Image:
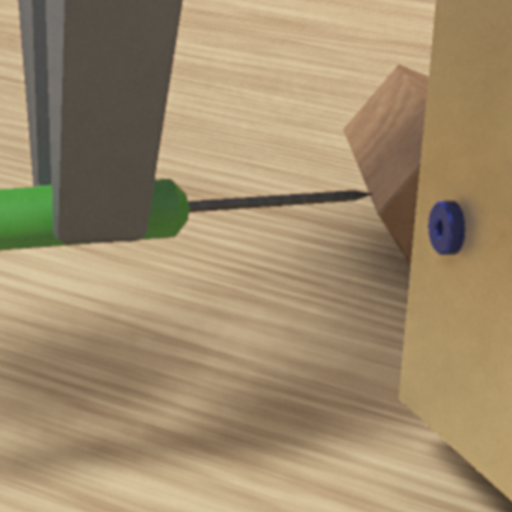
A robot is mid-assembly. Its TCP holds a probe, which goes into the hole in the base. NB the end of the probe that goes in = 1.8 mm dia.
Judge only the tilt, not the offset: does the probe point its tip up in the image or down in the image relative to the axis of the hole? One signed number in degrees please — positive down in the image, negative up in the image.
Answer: -2

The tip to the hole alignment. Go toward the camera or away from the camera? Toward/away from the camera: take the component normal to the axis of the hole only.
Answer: Toward

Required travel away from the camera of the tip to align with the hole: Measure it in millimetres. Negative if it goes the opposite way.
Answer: -5.4
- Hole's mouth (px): (438,228)
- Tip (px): (371,194)
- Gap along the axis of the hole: 8.6 mm
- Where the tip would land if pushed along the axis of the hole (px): (422,192)
